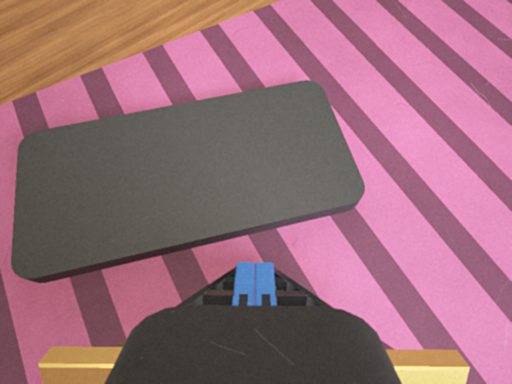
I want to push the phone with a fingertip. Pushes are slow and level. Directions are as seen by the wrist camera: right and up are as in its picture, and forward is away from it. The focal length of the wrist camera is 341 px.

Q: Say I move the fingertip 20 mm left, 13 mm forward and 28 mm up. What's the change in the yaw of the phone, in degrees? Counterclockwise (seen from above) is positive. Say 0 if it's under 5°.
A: 0
